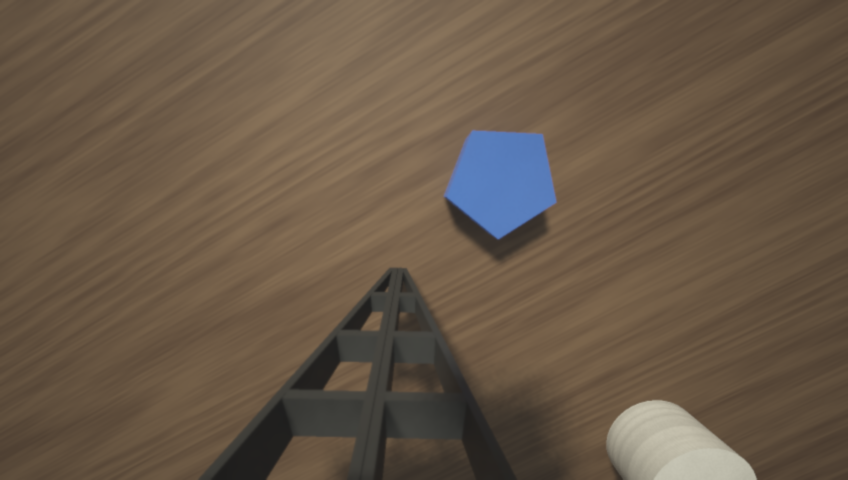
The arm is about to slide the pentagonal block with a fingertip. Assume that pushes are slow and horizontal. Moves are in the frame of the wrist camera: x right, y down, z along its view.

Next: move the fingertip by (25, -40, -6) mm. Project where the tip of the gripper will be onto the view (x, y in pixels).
(459, 175)

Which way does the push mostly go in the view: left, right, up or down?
up

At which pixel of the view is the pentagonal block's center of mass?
(497, 182)

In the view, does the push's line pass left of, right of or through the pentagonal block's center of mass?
Left of it

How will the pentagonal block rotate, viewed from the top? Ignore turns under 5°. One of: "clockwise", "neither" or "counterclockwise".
clockwise

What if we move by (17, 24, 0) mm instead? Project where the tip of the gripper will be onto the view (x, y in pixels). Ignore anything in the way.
(438, 328)
